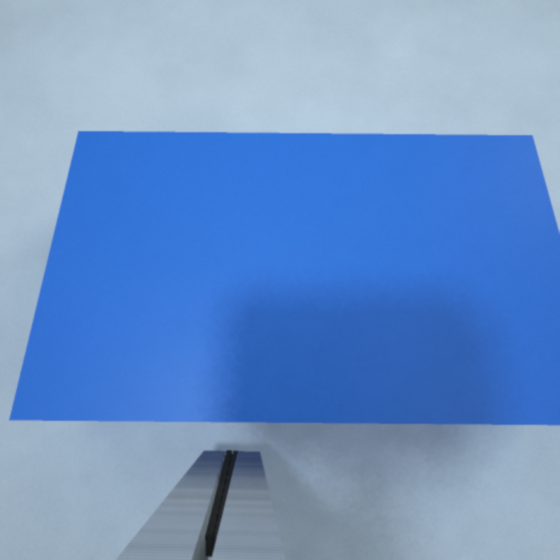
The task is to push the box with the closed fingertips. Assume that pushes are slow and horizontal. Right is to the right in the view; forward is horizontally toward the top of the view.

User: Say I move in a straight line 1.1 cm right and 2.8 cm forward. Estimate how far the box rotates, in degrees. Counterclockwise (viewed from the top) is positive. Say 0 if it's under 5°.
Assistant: 0
